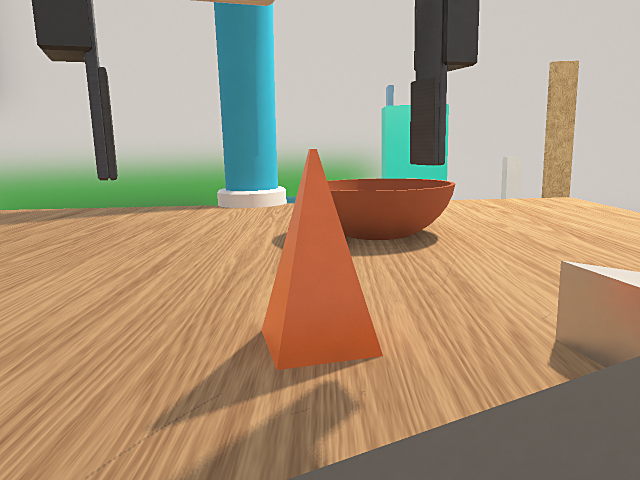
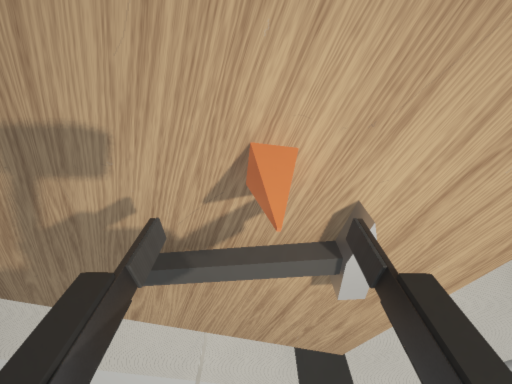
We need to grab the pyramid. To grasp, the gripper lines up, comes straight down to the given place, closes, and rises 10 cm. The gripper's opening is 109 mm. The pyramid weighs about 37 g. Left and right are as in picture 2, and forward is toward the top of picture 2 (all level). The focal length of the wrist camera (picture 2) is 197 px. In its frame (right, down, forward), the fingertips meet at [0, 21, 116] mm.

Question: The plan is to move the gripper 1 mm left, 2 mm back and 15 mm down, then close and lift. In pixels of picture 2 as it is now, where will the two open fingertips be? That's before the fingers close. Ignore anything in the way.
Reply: [172, 214] and [338, 214]

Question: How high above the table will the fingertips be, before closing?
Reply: 52 mm

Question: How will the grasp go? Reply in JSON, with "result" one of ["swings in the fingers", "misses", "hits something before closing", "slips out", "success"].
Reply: {"result": "success"}

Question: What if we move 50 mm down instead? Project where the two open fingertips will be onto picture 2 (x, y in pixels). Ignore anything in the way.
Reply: [188, 183] and [324, 183]

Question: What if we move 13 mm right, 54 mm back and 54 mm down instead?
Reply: [213, 229] and [325, 229]

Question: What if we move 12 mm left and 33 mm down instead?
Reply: [165, 196] and [315, 196]

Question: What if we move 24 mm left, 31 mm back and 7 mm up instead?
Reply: [134, 270] and [303, 271]

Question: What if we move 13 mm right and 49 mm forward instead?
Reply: [163, 149] and [406, 150]

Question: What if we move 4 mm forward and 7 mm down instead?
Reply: [166, 214] and [345, 215]
